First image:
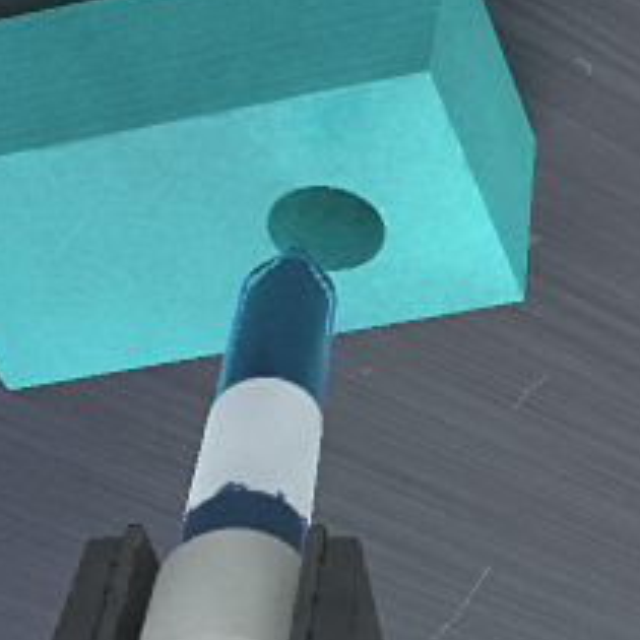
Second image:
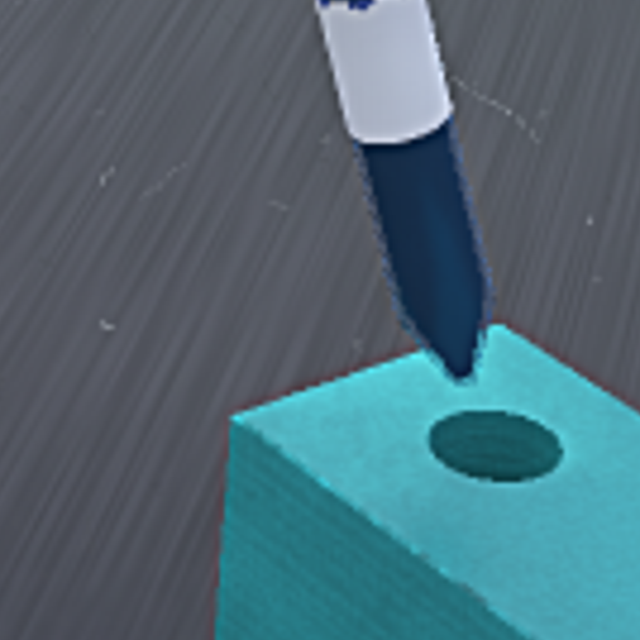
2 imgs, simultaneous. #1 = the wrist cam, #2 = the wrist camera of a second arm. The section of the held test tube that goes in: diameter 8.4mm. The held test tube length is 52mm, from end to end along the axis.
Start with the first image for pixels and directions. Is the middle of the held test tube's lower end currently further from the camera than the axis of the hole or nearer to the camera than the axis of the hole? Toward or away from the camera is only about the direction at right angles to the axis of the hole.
Nearer
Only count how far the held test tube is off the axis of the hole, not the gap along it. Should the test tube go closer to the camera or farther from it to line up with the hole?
Farther
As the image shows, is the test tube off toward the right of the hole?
No
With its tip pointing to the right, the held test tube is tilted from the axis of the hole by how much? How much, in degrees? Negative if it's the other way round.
-2
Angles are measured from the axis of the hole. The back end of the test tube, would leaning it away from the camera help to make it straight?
Yes
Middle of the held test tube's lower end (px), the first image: (296, 256)
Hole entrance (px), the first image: (326, 229)
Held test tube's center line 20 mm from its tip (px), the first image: (273, 382)
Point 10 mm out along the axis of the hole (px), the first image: (308, 306)
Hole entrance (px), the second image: (495, 445)
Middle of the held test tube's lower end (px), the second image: (464, 381)
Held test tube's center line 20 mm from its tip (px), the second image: (414, 176)
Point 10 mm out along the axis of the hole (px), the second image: (506, 345)
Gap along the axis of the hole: 7.8 mm
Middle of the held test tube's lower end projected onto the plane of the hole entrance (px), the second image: (455, 459)
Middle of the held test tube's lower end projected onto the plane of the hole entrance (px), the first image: (310, 197)
